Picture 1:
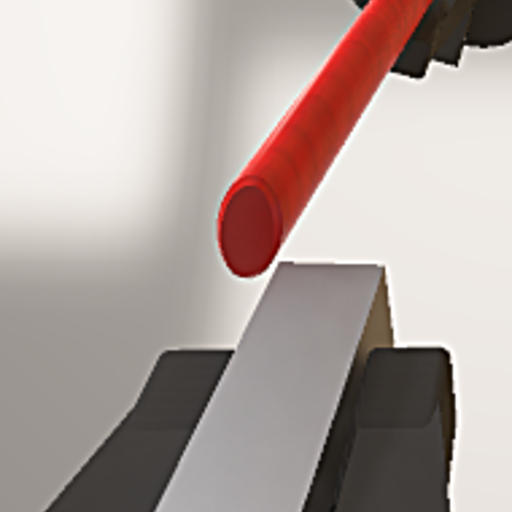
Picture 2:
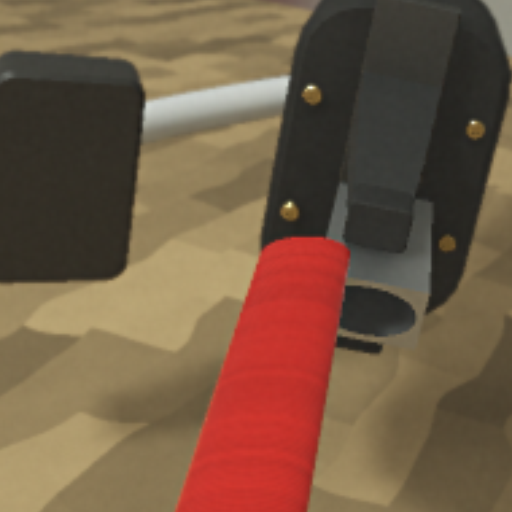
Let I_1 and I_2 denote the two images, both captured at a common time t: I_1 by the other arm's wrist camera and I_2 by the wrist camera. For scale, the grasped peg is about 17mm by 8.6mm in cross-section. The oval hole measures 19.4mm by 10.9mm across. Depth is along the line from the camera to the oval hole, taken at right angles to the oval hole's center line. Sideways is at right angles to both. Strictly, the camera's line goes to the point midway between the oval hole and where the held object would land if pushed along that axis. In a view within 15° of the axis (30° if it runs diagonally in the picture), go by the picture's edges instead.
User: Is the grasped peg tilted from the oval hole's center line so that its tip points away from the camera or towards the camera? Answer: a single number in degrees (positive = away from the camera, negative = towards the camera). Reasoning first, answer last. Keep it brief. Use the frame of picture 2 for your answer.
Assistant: Tip at (305, 253)
50 mm back along its center line: (253, 462)
If it were straight, that would be at (250, 443)
The difference has a component of 19.2 px away from the camera
At about 5.87 px/mm, that's 19.2 / 5.87 = 3.3 mm
Its back end leans asin(3.3 / 50) = 4° that way, so its tip points towards the camera
Final answer: -4
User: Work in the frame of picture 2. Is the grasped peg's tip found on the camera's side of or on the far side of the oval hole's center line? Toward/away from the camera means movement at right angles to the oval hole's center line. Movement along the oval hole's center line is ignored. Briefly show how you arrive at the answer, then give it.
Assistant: Picture 2: tip at (305, 253), oval hole at (367, 311)
Picture 1: tip at (246, 232), oval hole at (341, 329)
Let g be the gap along the axis, d the offset away from picture 2's camera, and s the offset to the right in picture 2
s ≈ -13.7 mm
In picture 2 it looks -9.0 mm out along the axis: 0.56 g + 0.83 d + 0.06 s = -9.0
In picture 1 it looks -15.3 mm across the axis (right is positive): 0.93 d + 0.36 s = -15.3
Solving: g = 1.9 mm, d = -11.1 mm
Final answer: Camera's side
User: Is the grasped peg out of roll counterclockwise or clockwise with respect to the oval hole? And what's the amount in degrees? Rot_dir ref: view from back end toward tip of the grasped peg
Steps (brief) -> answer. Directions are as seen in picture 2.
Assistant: Across its tip, its midline runs from (265, 255) to (345, 251)
Matched to the oval hole, that would run from (265, 245) to (344, 260)
So it's rolled about 16° counterclockwise
Final answer: Counterclockwise, 16 deg
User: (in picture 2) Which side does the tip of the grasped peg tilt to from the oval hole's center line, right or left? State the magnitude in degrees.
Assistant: Left, 1 deg
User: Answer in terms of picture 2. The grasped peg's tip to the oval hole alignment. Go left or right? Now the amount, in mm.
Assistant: Right, 13.7 mm
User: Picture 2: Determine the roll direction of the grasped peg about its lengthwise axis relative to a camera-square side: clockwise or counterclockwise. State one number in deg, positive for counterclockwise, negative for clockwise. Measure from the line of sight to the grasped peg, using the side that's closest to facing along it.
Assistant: 19
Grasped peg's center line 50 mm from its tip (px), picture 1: (374, 43)
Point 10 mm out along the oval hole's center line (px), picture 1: (362, 273)
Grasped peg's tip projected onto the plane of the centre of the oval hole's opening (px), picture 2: (306, 248)
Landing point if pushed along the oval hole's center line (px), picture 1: (241, 242)
